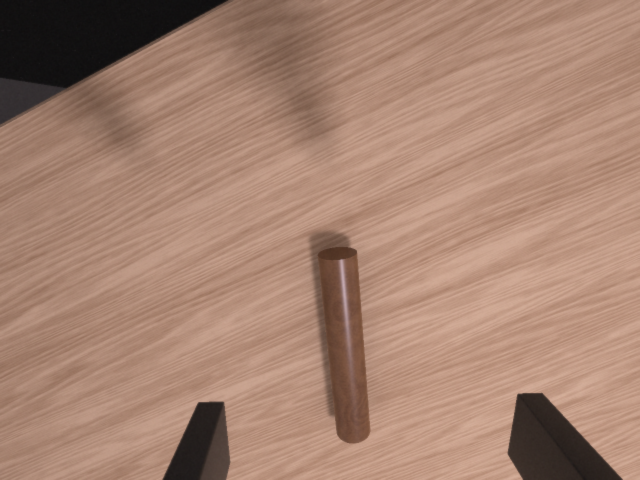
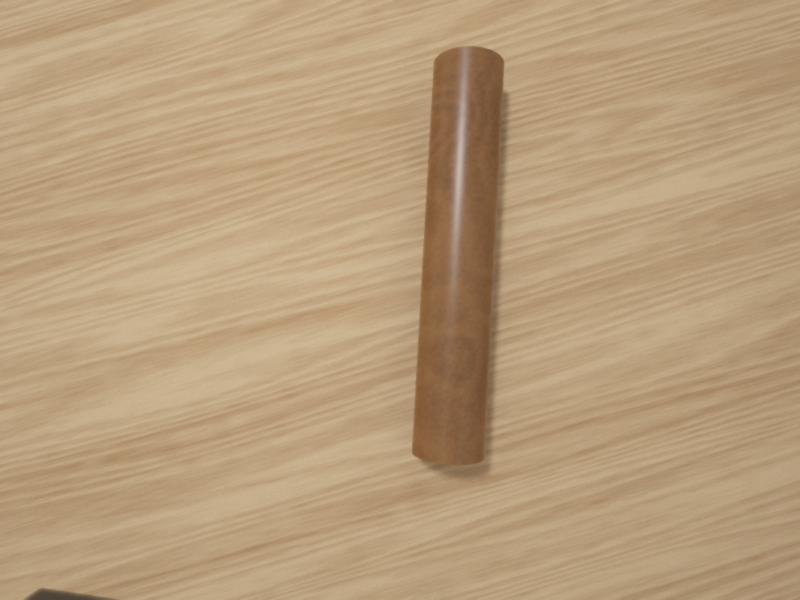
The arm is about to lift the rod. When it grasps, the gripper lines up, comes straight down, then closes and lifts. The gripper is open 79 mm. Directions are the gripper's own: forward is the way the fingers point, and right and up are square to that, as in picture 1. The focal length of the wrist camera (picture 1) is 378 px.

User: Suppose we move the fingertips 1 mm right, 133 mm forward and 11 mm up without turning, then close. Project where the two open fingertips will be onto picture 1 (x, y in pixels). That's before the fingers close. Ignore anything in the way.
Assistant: [273, 247] and [403, 245]

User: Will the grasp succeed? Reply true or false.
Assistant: true

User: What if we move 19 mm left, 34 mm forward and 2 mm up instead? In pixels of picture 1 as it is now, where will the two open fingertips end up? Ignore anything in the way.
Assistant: [194, 356] and [413, 351]

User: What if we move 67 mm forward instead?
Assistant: [258, 316] and [435, 312]
